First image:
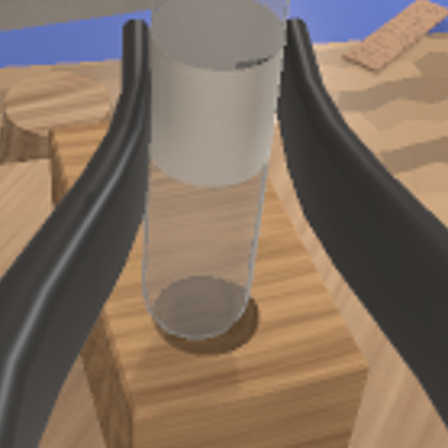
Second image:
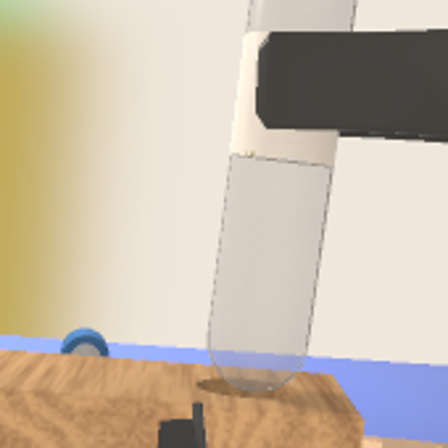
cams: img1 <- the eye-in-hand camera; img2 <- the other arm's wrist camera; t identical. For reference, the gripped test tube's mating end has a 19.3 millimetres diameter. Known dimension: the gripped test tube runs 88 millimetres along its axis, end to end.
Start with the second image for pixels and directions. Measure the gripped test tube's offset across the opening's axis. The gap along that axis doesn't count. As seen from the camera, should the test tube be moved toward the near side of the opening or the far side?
far

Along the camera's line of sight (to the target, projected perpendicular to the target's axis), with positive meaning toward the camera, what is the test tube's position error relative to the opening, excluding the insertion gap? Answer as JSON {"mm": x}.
{"mm": 2.5}

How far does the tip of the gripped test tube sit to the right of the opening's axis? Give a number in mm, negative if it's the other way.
0.7

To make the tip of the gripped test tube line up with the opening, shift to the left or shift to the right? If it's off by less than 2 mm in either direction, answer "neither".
neither
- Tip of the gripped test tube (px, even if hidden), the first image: (193, 318)
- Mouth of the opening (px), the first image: (205, 314)
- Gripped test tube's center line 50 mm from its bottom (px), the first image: (211, 110)
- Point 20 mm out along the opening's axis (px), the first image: (211, 237)
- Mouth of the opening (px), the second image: (247, 388)
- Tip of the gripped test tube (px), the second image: (251, 389)
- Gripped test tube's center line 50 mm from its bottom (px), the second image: (286, 124)
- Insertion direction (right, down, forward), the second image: [-0.07, 0.99, 0.15]
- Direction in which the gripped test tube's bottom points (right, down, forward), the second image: [-0.12, 0.98, 0.15]
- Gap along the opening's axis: 0.2 mm
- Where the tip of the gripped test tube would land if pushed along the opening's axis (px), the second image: (250, 390)
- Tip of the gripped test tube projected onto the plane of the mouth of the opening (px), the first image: (193, 319)

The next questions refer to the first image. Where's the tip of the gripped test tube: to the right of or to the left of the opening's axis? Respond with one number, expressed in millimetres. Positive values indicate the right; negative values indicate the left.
-2.2

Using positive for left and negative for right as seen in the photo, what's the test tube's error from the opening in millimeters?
+2.2 mm
